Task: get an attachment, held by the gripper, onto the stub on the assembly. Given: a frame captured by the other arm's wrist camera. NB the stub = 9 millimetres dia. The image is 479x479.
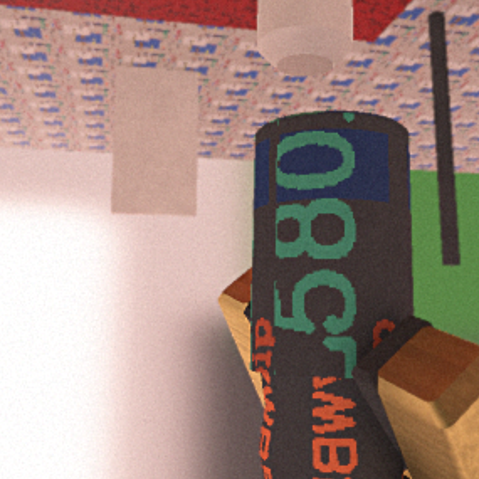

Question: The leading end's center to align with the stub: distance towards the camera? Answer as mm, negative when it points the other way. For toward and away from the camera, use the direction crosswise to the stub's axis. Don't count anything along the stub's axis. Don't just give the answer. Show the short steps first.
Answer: Leading end at [330, 134], stub at [304, 65]
Gap along the axis ≈ 7.6 mm
Pushed straight on, it lands at [330, 53]
Its miss has a component of 12.2 px towards the camera
Scale that way ≈ 4.51 px/mm
Offset = 12.2 / 4.51 = 2.7 mm
=> -2.7
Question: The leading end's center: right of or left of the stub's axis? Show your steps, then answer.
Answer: Leading end at [330, 134], stub at [304, 65]
Gap along the axis ≈ 7.6 mm
Pushed straight on, it lands at [330, 53]
Its miss has a component of 26.0 px right
Scale that way ≈ 10.95 px/mm
Offset = 26.0 / 10.95 = 2.4 mm
=> right
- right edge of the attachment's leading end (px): [408, 133]
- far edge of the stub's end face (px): [305, 76]
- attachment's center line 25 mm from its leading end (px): [331, 435]
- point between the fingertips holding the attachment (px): [322, 313]
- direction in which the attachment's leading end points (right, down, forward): [0.02, -0.98, 0.19]
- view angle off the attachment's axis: 73°
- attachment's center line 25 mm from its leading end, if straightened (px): [331, 435]
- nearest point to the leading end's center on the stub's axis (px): [304, 143]
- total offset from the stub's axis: 3.6 mm
